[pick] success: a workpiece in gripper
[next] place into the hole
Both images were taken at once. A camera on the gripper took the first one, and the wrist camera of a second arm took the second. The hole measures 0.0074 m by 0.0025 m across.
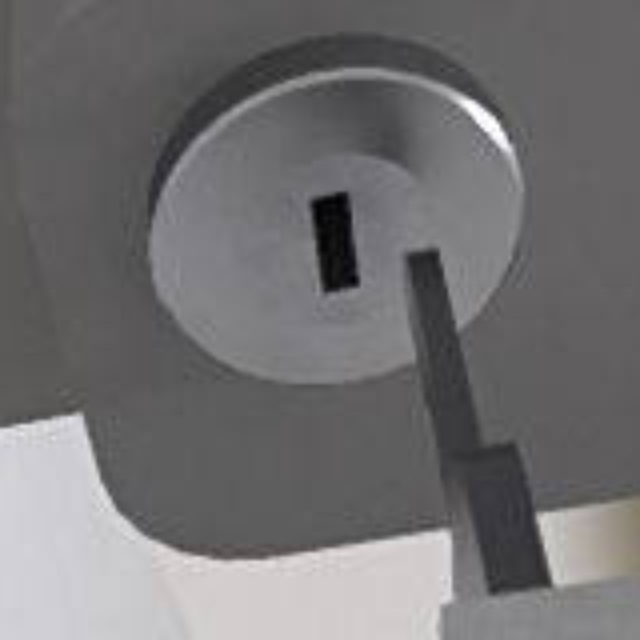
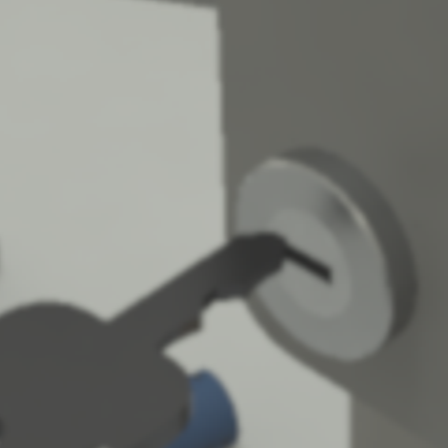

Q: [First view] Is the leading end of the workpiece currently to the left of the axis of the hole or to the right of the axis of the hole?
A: Right

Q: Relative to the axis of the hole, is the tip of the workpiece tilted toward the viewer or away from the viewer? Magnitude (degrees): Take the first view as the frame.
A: Toward, 6 deg

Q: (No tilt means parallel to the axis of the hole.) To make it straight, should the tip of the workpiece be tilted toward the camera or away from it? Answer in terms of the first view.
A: The tip should be tilted 6° away from the camera.
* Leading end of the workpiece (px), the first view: [417, 261]
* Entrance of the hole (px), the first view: [335, 243]
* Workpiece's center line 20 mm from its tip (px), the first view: [469, 502]
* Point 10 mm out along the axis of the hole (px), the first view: [351, 340]
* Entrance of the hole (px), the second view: [308, 263]
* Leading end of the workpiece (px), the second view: [280, 241]
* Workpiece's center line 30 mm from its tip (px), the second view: [75, 380]
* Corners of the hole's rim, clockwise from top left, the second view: [284, 240], [333, 268], [333, 286], [284, 258]
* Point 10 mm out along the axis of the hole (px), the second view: [241, 302]
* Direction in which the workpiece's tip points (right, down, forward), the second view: [0.64, -0.42, 0.64]
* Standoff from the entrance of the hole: 3.9 mm
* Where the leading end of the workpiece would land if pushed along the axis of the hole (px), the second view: [306, 226]
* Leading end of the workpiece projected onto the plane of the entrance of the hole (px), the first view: [409, 224]

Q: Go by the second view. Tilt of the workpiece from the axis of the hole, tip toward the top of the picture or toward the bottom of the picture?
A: Up

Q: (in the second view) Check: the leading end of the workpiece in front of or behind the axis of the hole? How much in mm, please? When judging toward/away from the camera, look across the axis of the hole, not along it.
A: In front, 3.1 mm

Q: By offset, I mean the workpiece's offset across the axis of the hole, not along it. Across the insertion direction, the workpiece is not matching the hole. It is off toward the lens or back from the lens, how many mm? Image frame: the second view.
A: Toward the lens, 3.1 mm.

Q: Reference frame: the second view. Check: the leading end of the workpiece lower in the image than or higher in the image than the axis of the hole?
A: Higher

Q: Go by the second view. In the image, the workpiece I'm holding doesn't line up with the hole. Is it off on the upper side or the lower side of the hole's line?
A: upper
